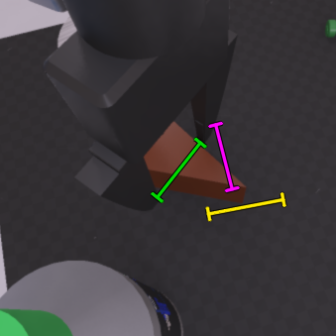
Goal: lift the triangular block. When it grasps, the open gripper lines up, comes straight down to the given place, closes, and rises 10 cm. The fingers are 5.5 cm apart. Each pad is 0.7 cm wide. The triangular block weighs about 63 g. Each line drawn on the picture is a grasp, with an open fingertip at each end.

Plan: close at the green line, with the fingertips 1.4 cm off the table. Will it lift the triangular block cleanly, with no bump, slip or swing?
Yes
